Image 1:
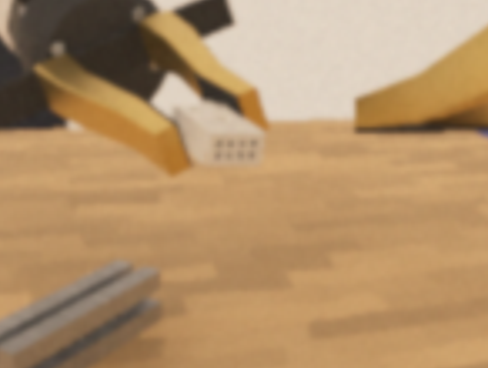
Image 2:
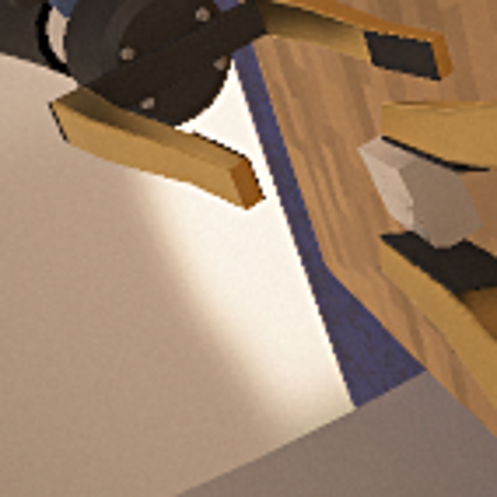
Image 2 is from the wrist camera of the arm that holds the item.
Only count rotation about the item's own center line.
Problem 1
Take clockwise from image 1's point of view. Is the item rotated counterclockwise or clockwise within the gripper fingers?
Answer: Clockwise

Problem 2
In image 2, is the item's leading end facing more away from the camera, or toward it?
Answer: Away

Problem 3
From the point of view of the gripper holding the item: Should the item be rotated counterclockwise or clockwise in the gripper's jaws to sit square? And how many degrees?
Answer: 26.3° clockwise

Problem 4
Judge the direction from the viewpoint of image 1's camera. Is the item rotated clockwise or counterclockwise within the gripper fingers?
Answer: Clockwise
